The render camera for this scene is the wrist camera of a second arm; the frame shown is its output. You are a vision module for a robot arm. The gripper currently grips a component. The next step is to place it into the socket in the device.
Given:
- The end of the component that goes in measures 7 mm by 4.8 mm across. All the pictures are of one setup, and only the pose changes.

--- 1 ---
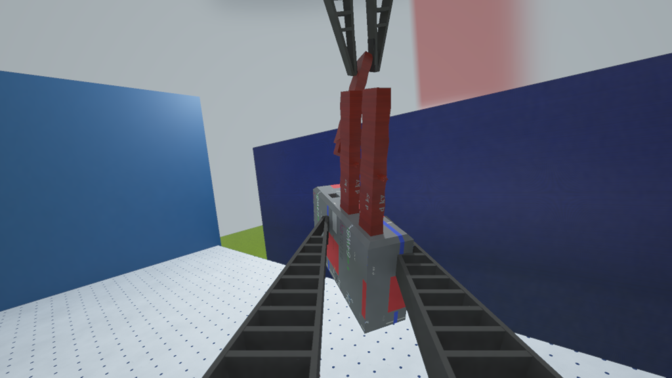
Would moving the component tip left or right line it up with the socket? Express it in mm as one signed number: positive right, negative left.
-3.0
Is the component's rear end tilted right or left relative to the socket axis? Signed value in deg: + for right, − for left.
+15
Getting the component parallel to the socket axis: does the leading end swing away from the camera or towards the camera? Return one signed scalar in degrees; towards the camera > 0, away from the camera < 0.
-29
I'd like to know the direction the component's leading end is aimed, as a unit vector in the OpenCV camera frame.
[-0.26, 0.95, -0.18]

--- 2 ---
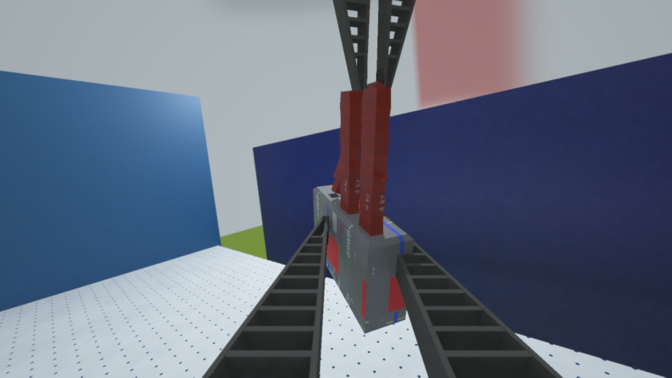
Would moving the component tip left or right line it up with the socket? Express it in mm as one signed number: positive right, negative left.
-1.3
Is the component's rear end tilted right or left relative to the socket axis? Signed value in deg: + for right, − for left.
+21
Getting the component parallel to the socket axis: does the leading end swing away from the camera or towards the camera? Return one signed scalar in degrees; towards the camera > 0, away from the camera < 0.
-14
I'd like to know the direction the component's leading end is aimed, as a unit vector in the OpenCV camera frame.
[-0.35, 0.93, 0.08]
